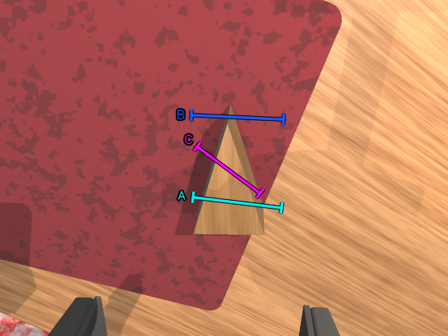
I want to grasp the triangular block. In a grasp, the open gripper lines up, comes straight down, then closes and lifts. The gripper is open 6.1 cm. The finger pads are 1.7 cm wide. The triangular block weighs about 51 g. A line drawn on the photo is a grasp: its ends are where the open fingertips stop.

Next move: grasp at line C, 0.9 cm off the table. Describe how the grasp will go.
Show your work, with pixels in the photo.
Open fingertips: (197, 146) and (260, 193)
Way in: a finger hits the triangular block at (255, 222).
Answer: A finger hits the triangular block on the way in.
